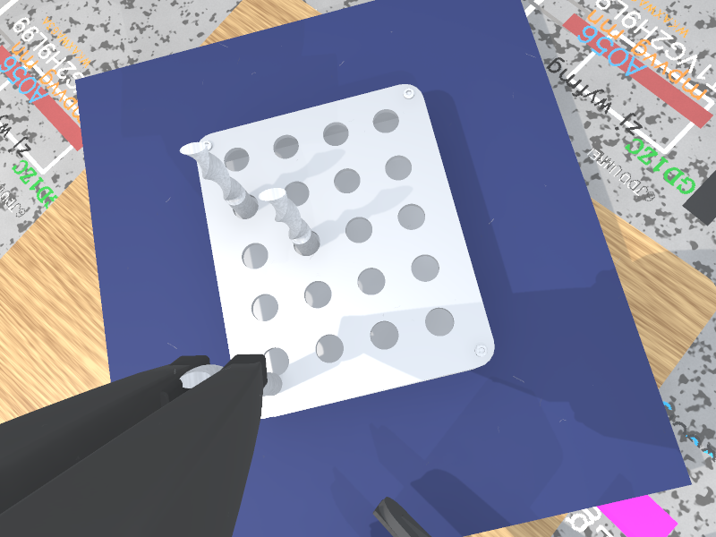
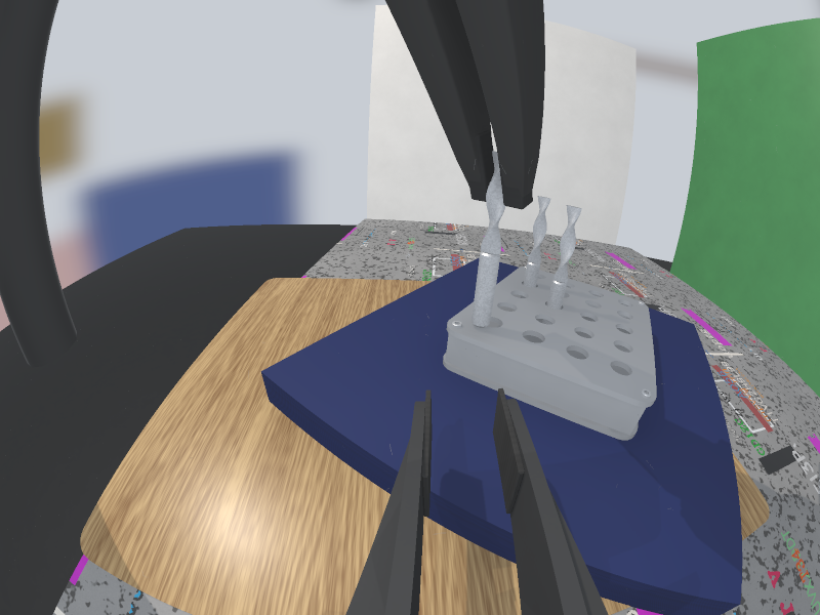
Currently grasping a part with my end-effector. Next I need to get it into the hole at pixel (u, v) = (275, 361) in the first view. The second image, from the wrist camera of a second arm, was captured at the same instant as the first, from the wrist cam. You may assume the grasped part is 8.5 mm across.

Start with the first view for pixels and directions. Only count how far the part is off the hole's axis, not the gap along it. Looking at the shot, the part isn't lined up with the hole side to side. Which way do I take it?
Right

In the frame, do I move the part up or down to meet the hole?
up

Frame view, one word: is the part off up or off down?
down

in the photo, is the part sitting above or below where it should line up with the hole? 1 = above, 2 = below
2
